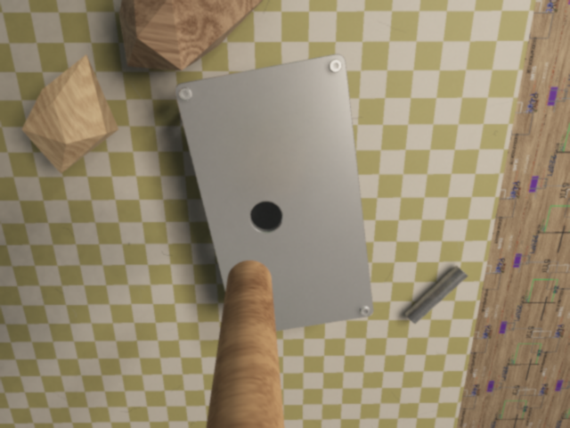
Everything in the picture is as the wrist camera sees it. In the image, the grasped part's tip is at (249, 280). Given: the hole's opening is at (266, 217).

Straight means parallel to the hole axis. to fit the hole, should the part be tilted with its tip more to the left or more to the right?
right
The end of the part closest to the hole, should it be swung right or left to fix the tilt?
It should be swung right.
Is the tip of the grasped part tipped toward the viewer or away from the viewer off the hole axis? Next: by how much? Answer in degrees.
0.0 degrees
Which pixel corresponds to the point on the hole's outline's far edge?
(264, 232)
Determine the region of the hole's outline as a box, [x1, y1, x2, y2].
[249, 201, 282, 232]
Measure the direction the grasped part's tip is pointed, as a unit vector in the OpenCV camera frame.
[-0.07, -0.32, 0.94]
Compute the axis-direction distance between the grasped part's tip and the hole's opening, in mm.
74
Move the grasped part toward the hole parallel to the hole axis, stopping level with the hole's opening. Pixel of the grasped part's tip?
(259, 217)
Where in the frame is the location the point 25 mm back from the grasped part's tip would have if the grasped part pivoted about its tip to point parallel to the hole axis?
(243, 318)
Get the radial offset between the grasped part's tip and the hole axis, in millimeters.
4
